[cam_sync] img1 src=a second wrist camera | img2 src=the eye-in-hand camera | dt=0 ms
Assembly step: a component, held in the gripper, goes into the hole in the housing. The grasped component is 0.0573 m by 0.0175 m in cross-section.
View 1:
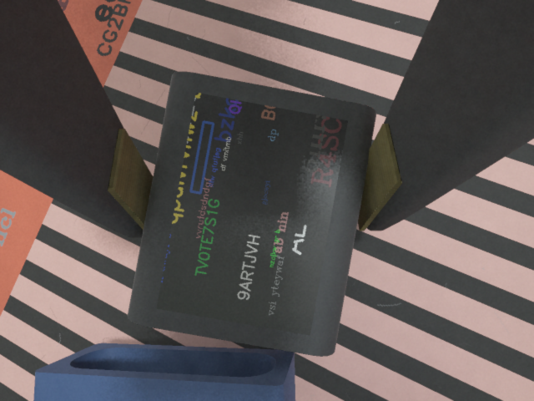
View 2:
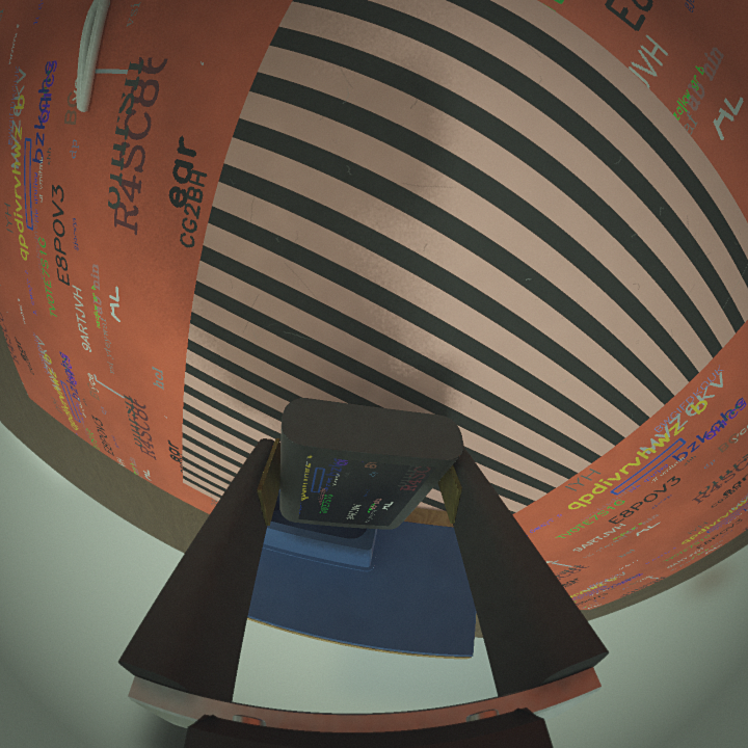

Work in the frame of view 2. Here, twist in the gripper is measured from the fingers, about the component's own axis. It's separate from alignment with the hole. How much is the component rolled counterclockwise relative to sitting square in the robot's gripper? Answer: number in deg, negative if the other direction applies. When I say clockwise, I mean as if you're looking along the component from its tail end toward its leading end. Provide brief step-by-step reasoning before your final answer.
Across its leading end, its midline runs from [280, 502] to [402, 512]
Square in the fingers, that would run from [280, 503] to [402, 512]
So it's rolled about 1° clockwise
Answer: -1

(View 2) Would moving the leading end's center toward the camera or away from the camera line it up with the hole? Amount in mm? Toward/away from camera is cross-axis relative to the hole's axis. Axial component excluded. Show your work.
View 2: leading end at [342, 509], hole at [308, 512]
View 1: leading end at [232, 329], hole at [172, 360]
Let g be the gap along the axis, d the offset away from view 2's camera, and s the offset to the right in view 2
s ≈ 16.3 mm
In view 2 it looks -2.2 mm out along the axis: 0.48 g + 0.87 d - 0.09 s = -2.2
In view 1 it looks 6.4 mm out along the axis: 0.96 g + 0.29 d - 0.01 s = 6.4
Solving: g = 8.5 mm, d = -5.5 mm
Answer: away, 5.5 mm

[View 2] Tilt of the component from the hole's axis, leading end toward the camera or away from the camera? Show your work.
Leading end at [342, 509]
50 mm back along its center line: [366, 456]
If it were straight, that would be at [338, 441]
The difference has a component of 16.6 px toward the camera
At about 2.3 px/mm, that's 16.6 / 2.3 = 7.2 mm
Its tail end leans asin(7.2 / 50) = 8° that way, so its leading end points away from the camera
Answer: away

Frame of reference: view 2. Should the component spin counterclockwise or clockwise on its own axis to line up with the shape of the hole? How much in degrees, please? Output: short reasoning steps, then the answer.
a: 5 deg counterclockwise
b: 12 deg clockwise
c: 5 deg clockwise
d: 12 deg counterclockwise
Across its leading end, its midline runs from [280, 502] to [402, 512]
Matched to the hole, that would run from [283, 490] to [402, 524]
So it's rolled about 12° counterclockwise
Answer: b

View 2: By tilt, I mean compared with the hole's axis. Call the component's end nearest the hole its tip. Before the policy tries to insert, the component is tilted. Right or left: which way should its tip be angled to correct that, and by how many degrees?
Right, 10 degrees

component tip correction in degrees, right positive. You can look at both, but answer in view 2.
10
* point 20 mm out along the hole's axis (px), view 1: [173, 287]
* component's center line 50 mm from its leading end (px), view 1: [264, 153]
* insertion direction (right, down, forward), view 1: [0.02, 0.99, -0.12]
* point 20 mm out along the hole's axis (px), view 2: [303, 491]
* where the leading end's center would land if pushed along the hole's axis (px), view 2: [343, 517]
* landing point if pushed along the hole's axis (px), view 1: [232, 361]

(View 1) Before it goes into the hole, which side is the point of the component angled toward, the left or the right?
It's angled toward the left.

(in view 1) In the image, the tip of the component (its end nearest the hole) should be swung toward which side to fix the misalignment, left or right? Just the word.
right
